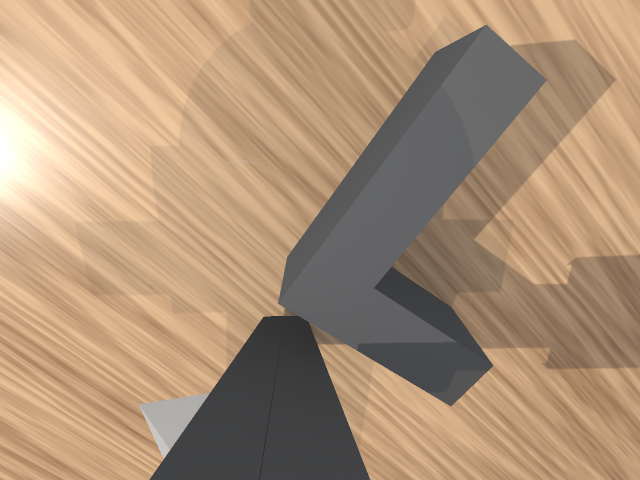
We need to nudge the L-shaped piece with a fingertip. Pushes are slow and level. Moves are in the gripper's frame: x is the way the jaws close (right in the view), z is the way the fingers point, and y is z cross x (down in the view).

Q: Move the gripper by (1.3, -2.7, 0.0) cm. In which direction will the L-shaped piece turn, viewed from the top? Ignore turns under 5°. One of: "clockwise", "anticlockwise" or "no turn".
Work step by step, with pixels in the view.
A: The push goes from (286, 333) to (325, 258).
In the view, it goes mostly up.
The center of mass is at (391, 240). Projected to the push's height, it's at (384, 228).
The push's line passes left of the center of mass.
Pushing up, left of the center of mass, turns it clockwise.
Answer: clockwise

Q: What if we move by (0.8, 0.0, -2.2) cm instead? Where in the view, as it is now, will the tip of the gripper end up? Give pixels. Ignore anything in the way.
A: (310, 380)

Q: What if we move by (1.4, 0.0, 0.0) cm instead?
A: (328, 331)

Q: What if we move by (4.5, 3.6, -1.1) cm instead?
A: (418, 441)

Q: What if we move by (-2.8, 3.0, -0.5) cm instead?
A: (206, 416)
